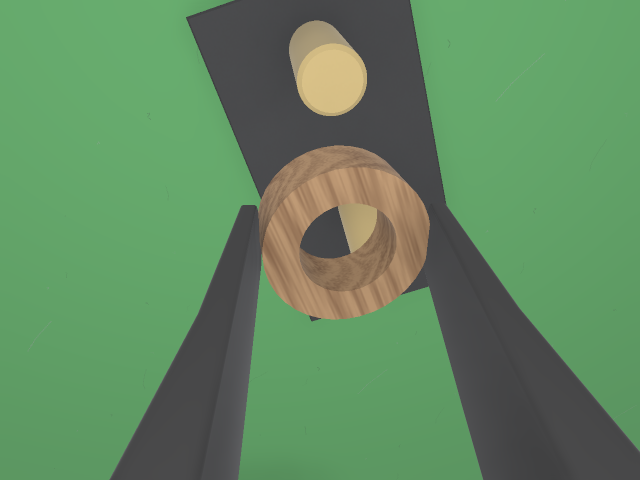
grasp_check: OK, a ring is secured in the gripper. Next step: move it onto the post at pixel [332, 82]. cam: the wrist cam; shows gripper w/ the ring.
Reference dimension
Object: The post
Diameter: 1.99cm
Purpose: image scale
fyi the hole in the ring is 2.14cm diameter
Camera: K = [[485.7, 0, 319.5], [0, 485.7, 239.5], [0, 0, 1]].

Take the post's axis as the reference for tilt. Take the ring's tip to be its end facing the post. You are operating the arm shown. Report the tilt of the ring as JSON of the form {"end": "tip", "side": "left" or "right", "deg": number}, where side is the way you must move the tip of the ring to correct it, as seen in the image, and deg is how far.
{"end": "tip", "side": "right", "deg": 6}
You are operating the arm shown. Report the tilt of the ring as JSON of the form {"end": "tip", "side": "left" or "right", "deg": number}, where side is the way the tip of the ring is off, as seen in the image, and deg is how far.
{"end": "tip", "side": "left", "deg": 6}
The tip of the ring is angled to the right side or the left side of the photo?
It is angled to the left side.
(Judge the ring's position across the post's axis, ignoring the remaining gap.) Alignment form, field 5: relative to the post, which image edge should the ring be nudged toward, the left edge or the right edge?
Right edge
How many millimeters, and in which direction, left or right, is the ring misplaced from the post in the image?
11.4 mm, left
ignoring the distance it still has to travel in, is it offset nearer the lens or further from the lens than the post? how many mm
further from the lens, 21.0 mm
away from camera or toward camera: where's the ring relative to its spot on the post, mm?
away from camera, 21.0 mm
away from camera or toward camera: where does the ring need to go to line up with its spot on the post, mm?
toward camera, 21.0 mm
